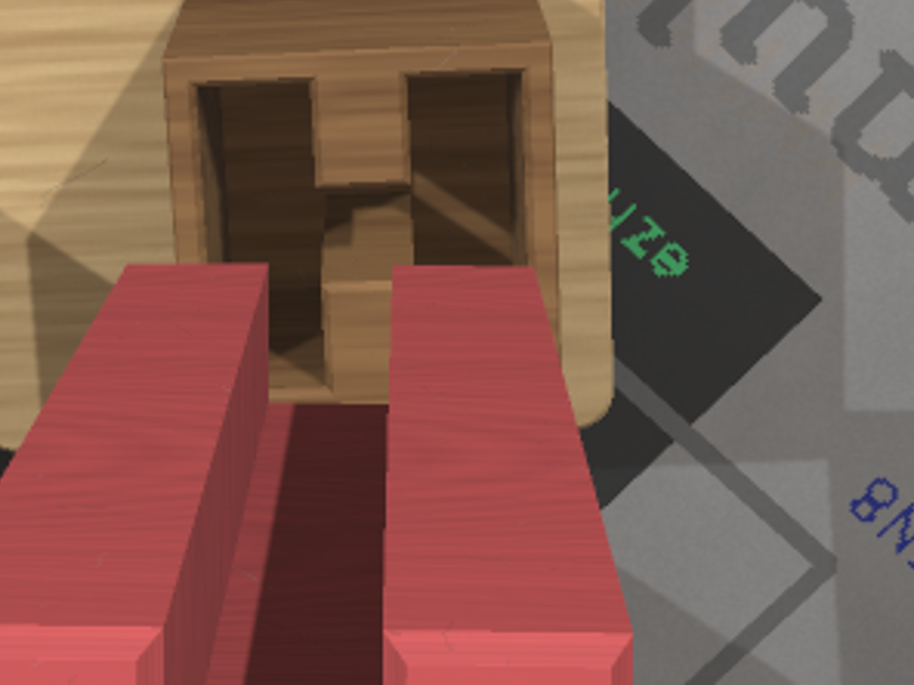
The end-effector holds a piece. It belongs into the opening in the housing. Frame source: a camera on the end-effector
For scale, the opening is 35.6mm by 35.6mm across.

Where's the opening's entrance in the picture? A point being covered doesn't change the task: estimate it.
x=365, y=236
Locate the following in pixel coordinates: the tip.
x=330, y=459
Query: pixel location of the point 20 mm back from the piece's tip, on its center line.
x=321, y=541
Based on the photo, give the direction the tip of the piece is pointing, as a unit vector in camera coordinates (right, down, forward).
[0.03, -0.07, 1.00]
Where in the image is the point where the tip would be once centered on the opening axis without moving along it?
x=365, y=422
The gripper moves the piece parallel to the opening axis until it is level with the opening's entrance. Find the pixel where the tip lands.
x=338, y=266
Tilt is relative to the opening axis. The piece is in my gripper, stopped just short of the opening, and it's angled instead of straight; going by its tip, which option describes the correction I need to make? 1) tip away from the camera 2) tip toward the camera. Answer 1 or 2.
2
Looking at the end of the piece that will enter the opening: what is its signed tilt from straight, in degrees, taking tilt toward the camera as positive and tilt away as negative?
-7°
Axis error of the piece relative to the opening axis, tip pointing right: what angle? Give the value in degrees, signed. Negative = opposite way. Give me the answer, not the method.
1
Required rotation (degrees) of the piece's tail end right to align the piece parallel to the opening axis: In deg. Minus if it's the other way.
1
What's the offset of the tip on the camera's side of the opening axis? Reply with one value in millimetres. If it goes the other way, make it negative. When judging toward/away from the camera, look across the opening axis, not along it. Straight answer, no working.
-3.5
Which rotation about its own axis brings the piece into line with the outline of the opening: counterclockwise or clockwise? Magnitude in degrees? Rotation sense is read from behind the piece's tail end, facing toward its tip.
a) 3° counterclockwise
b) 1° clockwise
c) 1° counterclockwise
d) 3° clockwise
a
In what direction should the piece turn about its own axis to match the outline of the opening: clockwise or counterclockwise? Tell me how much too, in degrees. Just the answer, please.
3° counterclockwise
